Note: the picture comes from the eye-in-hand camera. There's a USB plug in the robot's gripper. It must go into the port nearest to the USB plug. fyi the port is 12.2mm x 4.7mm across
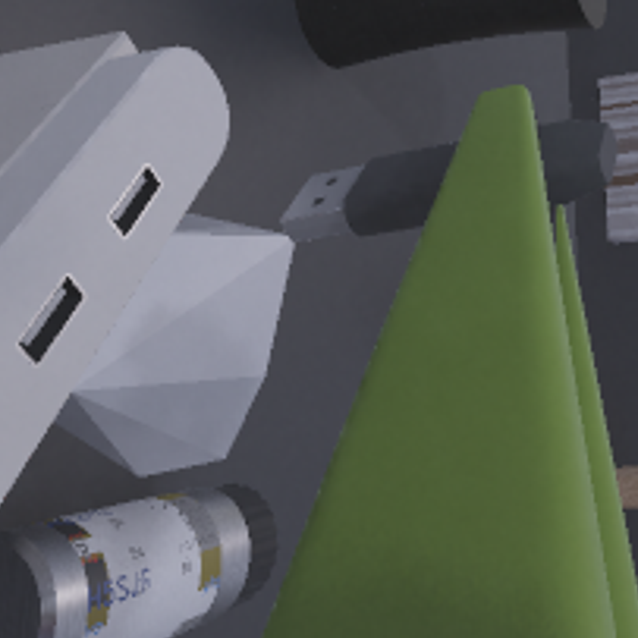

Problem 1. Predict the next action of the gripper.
Tilt the USB plug's rear end 3° down in the image and 3° away from the camera, pivoting on its leading end. Twist it 8° counterclockwise, as seen from its rear end. Shift the USB plug 4.3 mm up in the image and 4.1 mm toward the camera. Then slide it straight in.

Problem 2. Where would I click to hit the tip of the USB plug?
[301, 208]

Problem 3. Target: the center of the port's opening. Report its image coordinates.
[136, 200]

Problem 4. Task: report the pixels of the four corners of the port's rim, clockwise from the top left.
[147, 164], [160, 185], [124, 238], [109, 217]

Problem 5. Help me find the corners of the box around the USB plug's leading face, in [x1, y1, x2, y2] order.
[278, 174, 322, 243]

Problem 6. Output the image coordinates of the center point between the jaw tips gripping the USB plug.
[521, 150]

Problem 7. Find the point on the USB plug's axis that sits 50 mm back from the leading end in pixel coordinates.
[595, 155]

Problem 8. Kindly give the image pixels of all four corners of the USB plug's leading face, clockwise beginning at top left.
[310, 174], [322, 196], [291, 243], [278, 220]

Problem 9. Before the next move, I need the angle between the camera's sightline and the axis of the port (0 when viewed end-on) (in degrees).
49°

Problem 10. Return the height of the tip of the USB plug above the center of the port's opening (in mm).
28.7 mm

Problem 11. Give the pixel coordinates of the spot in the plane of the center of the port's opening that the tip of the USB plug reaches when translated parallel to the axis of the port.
[154, 224]
